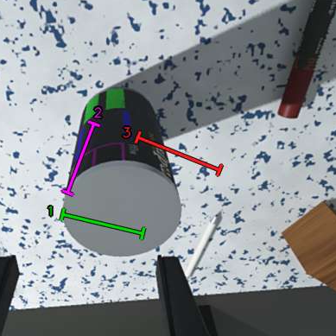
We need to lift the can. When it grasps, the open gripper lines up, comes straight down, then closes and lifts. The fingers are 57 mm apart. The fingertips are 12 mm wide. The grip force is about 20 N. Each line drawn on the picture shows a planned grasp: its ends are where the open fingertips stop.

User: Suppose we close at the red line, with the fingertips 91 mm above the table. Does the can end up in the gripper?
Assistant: No
